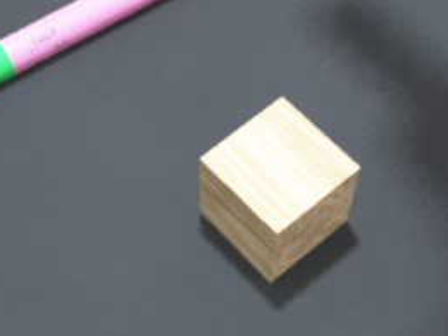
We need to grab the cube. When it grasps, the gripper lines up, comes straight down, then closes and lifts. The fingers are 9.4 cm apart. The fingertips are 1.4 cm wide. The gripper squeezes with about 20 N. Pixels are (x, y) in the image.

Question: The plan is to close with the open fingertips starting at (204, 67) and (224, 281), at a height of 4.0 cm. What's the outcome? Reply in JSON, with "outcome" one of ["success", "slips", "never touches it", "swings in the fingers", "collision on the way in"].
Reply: {"outcome": "slips"}
